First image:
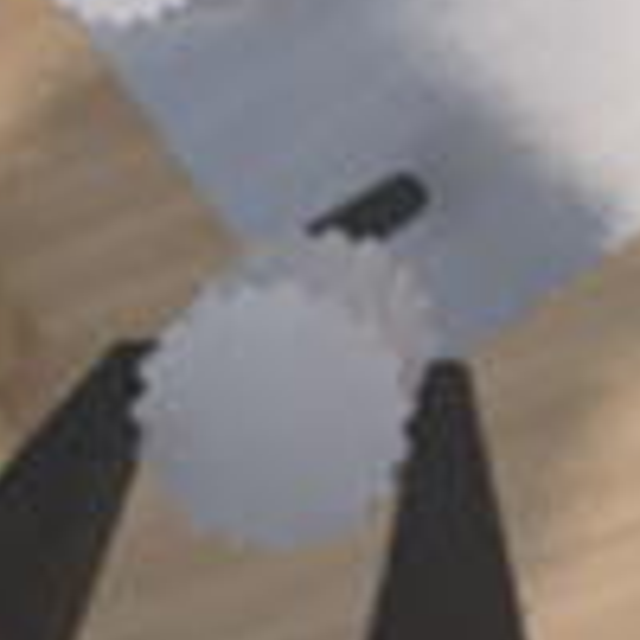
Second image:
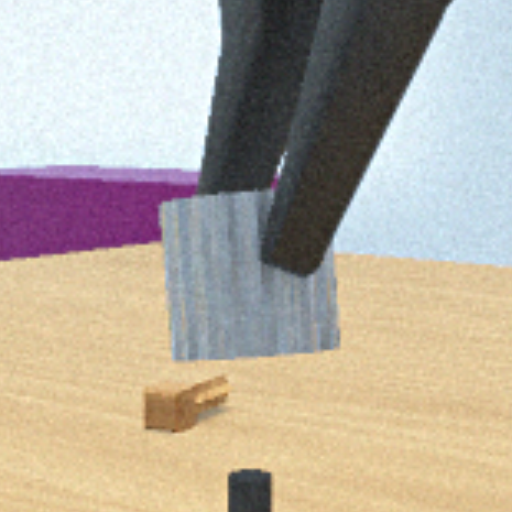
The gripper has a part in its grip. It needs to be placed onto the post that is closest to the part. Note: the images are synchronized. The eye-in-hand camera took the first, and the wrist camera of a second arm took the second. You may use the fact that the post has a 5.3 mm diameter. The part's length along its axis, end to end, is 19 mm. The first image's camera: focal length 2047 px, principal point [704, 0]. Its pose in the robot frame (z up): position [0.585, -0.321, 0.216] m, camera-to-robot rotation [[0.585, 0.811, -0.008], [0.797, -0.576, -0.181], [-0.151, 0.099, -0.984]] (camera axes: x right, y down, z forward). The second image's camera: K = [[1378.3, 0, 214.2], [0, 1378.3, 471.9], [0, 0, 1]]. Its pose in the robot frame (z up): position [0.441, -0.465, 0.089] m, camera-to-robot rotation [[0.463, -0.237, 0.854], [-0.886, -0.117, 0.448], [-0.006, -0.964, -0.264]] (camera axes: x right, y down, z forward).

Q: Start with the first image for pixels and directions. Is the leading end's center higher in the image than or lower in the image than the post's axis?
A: lower
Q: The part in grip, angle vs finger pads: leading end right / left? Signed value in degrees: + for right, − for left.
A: 0.0
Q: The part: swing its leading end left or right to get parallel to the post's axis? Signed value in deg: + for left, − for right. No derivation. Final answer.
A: -9.2
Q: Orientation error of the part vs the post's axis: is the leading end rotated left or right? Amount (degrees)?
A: left, 9.2°
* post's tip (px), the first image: [301, 263]
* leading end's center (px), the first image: [318, 350]
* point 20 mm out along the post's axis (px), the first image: [213, 321]
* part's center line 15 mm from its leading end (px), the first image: [282, 405]
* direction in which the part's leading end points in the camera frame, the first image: [-0.01, -0.10, 0.99]
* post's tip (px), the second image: [250, 475]
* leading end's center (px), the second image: [256, 354]
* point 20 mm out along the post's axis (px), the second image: [250, 306]
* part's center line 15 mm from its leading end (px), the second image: [247, 228]
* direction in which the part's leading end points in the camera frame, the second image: [0.08, 0.99, 0.12]
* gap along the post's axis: 13 mm
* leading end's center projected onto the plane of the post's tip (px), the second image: [255, 459]
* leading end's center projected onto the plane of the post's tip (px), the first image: [368, 310]
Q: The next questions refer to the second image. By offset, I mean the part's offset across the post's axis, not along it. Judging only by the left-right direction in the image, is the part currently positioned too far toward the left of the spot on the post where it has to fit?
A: No
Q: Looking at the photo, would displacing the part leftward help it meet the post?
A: Yes
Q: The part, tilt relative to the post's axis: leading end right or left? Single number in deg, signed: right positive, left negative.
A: 4.2
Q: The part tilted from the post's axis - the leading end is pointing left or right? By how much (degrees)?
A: right, 4.2°
